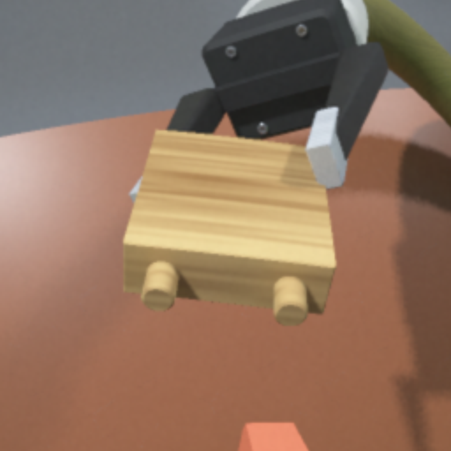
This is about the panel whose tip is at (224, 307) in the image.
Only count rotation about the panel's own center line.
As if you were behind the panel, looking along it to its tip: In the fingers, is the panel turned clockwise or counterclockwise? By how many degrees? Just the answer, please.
counterclockwise, 28°
